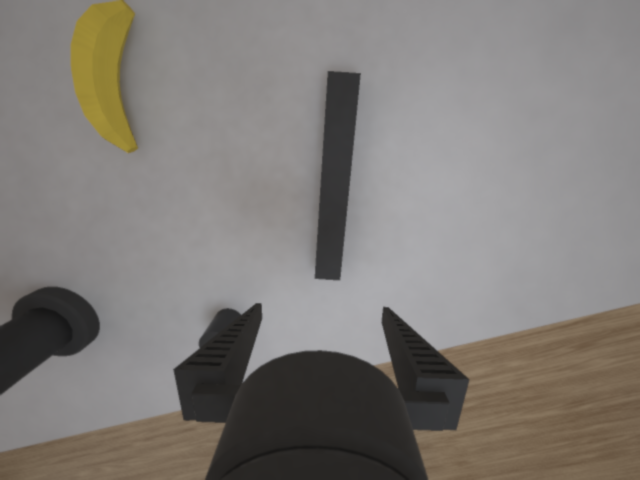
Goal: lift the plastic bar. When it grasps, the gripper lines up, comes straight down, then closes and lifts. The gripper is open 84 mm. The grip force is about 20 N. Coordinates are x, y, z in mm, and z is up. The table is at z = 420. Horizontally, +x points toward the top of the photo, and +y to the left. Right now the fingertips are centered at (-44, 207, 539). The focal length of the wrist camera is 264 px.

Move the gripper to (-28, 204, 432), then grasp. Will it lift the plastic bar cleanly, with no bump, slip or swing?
Yes

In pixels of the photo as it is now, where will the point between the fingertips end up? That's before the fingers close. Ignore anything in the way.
(326, 241)
